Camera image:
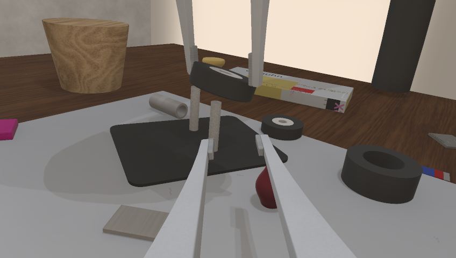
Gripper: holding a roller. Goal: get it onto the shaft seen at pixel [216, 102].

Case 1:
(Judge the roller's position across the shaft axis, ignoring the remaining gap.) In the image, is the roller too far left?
No
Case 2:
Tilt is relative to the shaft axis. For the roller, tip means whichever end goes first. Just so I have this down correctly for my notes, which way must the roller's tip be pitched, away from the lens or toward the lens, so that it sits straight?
Away
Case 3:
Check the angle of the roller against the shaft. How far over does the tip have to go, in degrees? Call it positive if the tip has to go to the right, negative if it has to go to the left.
+14°
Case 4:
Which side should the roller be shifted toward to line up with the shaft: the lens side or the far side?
the far side
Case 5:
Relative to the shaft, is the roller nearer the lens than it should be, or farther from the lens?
Nearer
